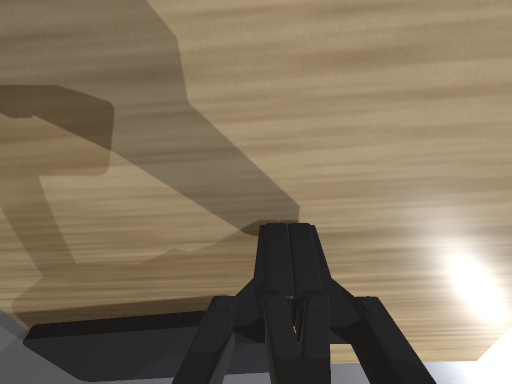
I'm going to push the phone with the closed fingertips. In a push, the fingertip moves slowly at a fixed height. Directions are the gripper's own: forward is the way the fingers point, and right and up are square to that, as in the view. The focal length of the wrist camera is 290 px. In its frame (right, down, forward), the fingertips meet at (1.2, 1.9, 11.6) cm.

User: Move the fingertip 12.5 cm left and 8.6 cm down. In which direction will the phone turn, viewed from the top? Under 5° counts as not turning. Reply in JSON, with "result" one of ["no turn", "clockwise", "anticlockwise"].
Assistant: {"result": "anticlockwise"}

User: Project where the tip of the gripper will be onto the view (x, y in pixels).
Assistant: (70, 334)

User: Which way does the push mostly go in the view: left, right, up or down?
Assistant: left

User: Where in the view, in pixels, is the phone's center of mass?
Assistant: (159, 349)
